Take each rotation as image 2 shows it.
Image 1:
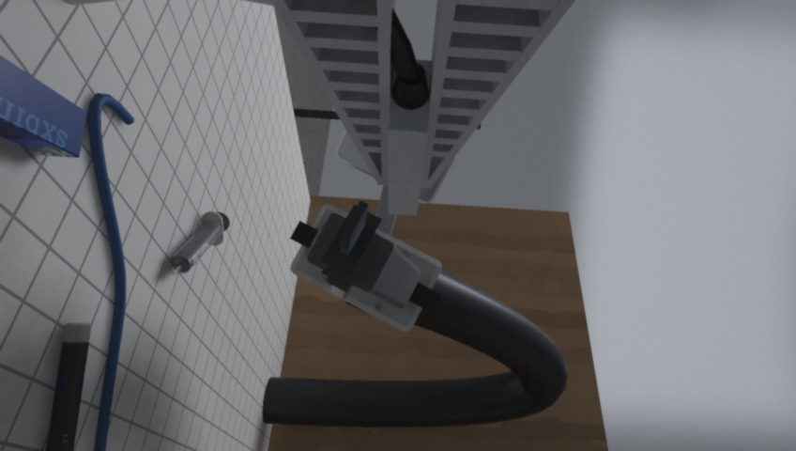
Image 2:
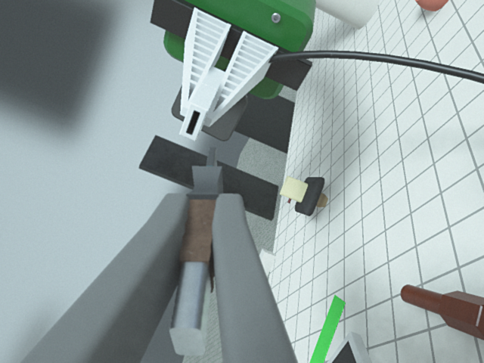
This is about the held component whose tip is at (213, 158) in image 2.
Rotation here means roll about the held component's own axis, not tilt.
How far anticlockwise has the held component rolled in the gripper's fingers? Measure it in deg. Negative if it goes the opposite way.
0

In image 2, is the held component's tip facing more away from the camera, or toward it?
Away
